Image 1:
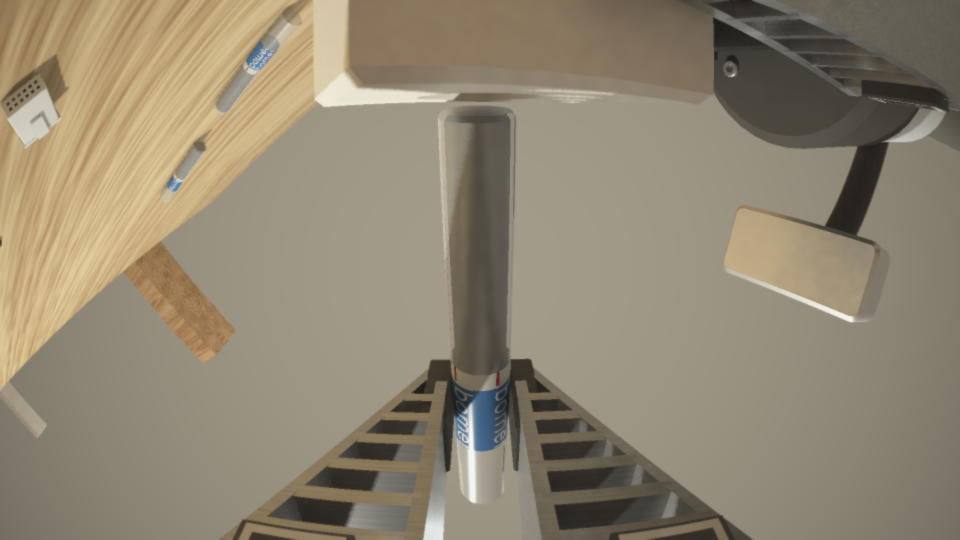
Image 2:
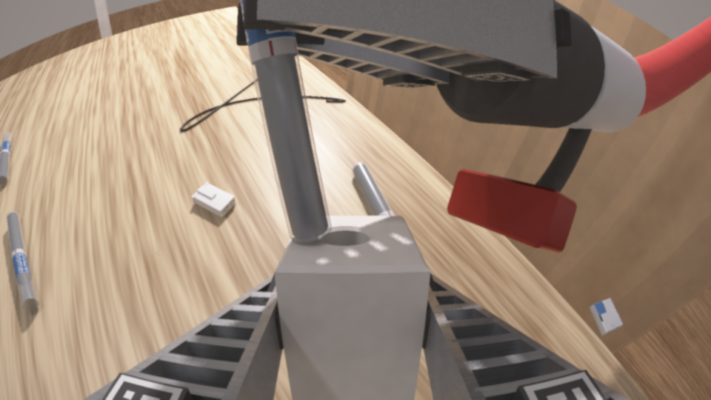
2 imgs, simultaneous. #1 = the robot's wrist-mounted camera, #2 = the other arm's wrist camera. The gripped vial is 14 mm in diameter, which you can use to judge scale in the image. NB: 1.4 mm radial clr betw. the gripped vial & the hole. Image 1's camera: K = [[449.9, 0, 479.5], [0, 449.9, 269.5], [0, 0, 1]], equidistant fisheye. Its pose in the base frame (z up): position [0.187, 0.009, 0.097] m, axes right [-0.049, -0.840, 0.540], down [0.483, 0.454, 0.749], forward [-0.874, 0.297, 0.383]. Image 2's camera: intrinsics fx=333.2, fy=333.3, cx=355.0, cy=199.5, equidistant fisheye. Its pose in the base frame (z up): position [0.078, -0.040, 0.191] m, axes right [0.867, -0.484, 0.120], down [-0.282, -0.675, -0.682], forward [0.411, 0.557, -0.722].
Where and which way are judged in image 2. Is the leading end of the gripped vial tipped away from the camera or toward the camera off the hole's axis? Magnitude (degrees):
4° away
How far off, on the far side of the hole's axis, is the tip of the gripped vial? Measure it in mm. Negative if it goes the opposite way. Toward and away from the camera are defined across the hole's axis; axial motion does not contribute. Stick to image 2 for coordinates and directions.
-3.5
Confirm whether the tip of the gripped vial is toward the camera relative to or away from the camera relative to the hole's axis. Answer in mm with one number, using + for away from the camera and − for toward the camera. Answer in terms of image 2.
-3.5
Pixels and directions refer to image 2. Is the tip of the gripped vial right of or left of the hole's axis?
Left
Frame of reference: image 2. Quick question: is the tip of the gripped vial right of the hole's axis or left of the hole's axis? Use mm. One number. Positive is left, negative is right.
11.0
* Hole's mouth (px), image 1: (480, 96)
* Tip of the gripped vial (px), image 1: (477, 110)
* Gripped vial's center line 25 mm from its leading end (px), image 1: (478, 236)
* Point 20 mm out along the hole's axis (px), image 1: (481, 223)
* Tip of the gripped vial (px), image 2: (311, 234)
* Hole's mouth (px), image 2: (344, 235)
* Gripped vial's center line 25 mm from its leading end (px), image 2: (294, 159)
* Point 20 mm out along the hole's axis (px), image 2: (344, 176)
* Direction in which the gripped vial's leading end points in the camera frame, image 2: [0.17, 0.93, 0.32]
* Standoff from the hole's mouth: 1.9 mm
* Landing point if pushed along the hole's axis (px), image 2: (311, 239)
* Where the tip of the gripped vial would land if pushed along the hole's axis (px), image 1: (477, 100)
